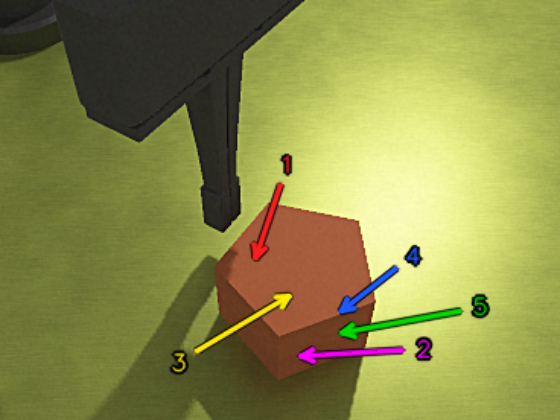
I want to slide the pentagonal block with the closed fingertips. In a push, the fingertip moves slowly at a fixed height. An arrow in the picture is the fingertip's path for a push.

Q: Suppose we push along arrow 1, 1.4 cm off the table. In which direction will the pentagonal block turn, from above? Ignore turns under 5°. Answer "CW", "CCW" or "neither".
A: CCW
